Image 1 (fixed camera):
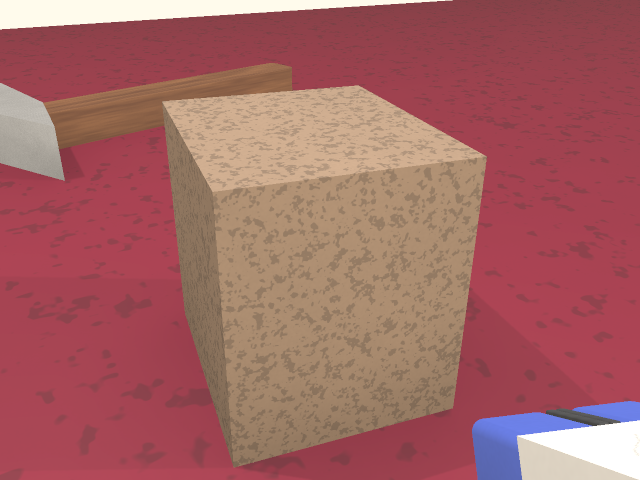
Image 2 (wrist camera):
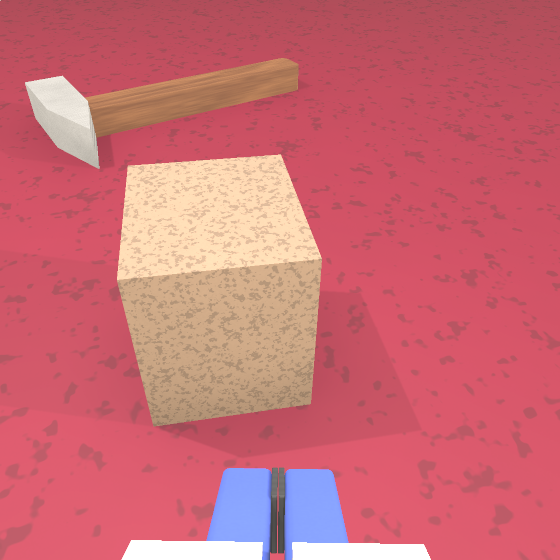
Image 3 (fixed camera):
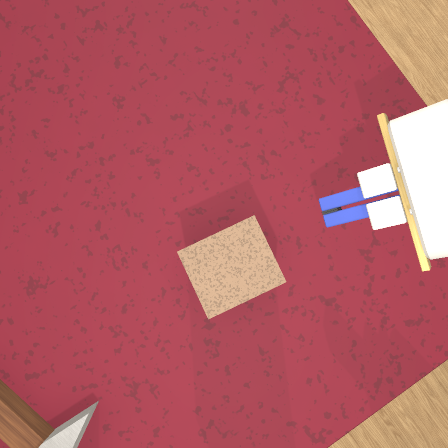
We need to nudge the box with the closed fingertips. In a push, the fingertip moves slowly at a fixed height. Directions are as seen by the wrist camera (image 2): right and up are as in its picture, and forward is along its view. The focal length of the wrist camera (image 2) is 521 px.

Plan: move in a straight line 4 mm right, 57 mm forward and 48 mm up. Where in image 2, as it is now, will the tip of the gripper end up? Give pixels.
(289, 294)

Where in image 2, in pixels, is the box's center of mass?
(219, 285)

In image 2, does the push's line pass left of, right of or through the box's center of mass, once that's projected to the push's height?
Right of it

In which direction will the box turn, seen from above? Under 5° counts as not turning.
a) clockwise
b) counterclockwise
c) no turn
b

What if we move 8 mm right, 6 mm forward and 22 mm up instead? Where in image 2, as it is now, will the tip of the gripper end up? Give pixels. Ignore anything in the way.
(307, 399)

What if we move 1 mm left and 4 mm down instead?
(275, 508)

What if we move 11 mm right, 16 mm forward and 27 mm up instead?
(316, 374)
